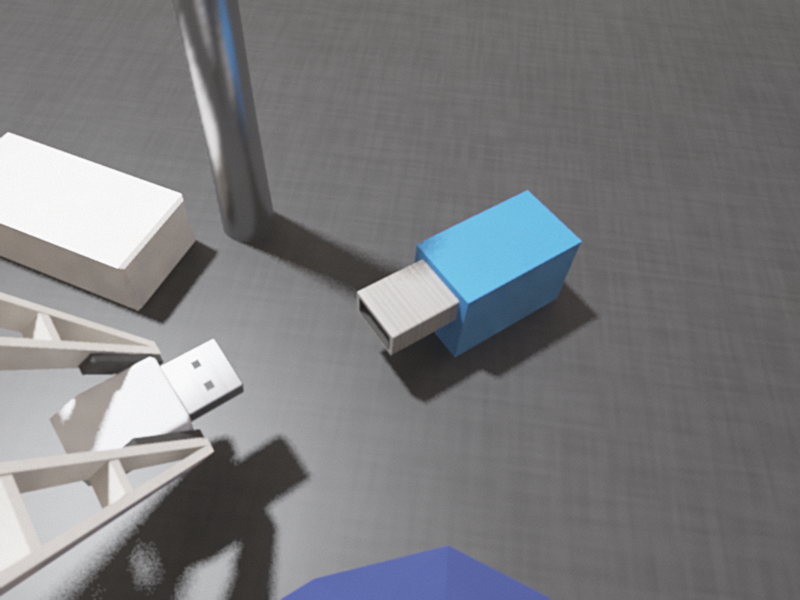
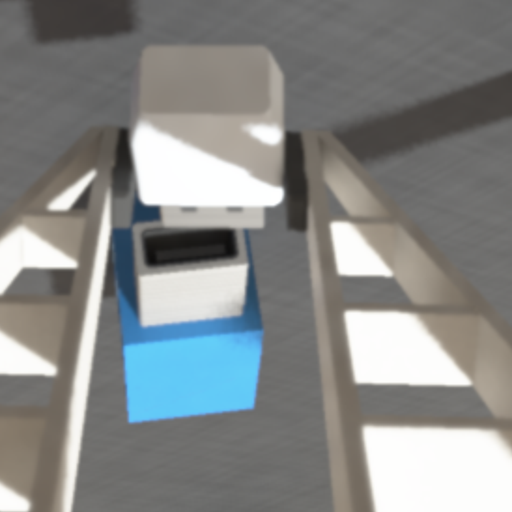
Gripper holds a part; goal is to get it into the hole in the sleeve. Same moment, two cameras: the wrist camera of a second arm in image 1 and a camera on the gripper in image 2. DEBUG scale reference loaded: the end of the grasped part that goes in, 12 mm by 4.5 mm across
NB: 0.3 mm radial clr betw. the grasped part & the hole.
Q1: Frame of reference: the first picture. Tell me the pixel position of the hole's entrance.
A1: (374, 323)

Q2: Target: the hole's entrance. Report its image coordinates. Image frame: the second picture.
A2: (189, 244)

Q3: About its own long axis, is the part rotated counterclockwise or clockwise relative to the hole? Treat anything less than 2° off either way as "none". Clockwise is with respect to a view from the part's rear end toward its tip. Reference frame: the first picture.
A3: Clockwise

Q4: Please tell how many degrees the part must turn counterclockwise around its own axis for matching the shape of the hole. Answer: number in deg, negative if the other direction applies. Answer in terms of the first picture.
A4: +8

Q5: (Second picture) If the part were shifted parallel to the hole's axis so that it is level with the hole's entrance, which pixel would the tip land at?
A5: (207, 318)

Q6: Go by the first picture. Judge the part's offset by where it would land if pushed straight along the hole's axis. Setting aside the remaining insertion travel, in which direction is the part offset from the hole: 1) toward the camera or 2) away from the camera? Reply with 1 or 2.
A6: 1

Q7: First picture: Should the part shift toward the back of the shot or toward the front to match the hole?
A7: Toward the back

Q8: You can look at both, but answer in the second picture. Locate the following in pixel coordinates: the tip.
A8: (213, 210)

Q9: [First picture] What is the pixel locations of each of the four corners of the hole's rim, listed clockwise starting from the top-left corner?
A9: (360, 298), (389, 336), (388, 348), (359, 310)

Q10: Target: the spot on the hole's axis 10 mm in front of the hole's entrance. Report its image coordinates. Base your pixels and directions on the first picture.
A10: (337, 342)

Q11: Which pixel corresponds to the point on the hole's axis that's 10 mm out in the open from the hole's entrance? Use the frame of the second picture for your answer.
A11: (190, 214)

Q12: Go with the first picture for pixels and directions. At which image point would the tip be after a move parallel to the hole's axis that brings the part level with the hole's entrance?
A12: (372, 292)

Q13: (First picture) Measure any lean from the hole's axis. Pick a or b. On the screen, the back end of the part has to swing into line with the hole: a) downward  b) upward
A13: b

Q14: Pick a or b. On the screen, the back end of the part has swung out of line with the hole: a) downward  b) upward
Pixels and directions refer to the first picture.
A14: a

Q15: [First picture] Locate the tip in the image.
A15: (229, 365)

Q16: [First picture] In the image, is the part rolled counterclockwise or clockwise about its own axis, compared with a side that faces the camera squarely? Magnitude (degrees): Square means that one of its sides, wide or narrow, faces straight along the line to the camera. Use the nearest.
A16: 22° counterclockwise

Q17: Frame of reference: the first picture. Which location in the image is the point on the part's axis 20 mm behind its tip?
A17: (135, 416)

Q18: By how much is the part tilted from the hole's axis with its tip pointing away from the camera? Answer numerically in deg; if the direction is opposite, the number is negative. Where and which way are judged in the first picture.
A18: +2
